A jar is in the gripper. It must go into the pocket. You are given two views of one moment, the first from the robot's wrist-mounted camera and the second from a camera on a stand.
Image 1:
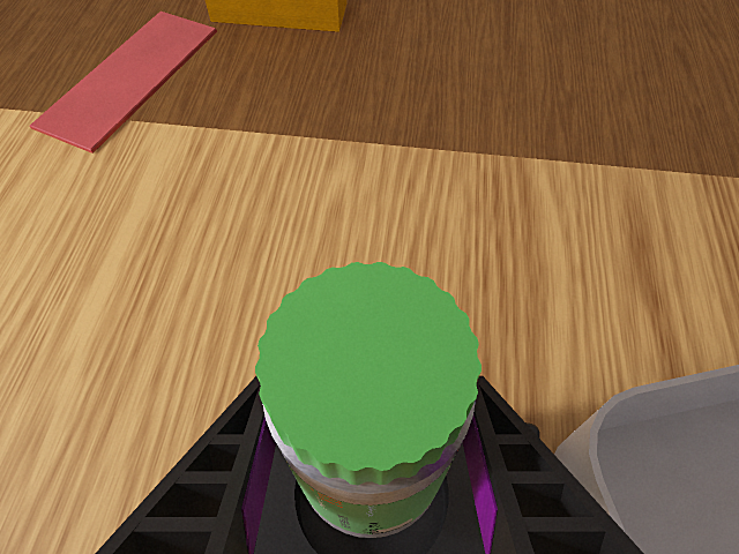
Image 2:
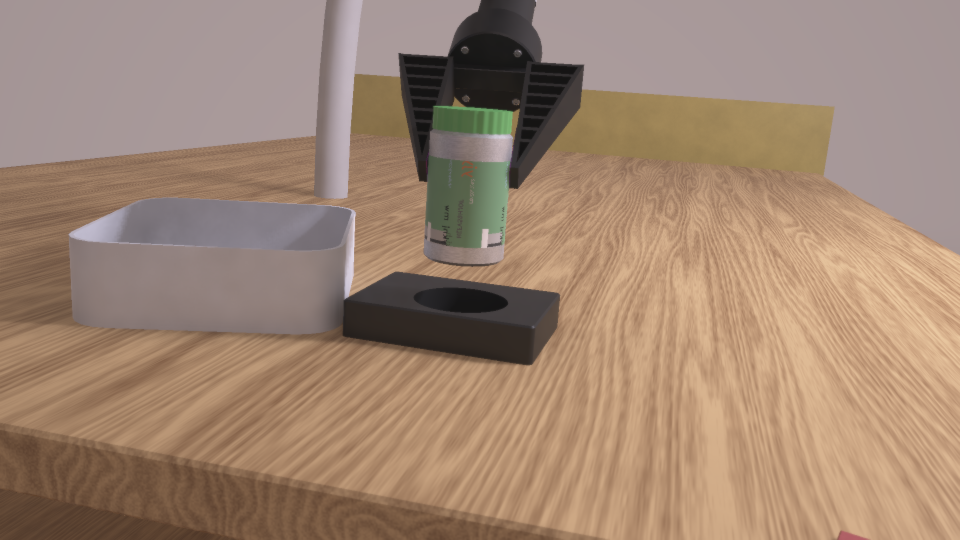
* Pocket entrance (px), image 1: (371, 489)
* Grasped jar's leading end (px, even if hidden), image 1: (370, 461)
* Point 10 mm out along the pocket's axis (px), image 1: (371, 484)
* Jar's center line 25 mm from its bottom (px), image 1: (370, 440)
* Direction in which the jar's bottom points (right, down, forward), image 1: [0.01, 0.53, 0.85]
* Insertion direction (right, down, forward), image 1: [0.00, 0.53, 0.85]
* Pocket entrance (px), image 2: (460, 299)
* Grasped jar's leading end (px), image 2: (463, 258)
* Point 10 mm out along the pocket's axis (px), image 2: (462, 283)
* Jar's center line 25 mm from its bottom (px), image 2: (466, 215)
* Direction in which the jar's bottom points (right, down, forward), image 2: [-0.07, 0.97, 0.23]
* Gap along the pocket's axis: 26.1 mm
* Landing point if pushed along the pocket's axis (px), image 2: (460, 301)
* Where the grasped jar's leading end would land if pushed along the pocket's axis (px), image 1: (370, 477)
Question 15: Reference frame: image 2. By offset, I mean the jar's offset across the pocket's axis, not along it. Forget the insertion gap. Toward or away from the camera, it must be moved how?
Away from the camera
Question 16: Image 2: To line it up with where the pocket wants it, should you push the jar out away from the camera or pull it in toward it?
Push out
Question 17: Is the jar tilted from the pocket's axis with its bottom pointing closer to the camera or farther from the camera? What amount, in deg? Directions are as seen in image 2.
0°
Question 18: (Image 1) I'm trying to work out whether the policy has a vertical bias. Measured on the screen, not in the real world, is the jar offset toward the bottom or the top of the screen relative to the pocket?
Top
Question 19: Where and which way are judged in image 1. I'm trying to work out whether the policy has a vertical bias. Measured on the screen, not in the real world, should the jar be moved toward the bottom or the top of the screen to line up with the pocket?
Bottom
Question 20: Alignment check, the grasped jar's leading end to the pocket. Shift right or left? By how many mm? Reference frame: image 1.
0.3 mm right
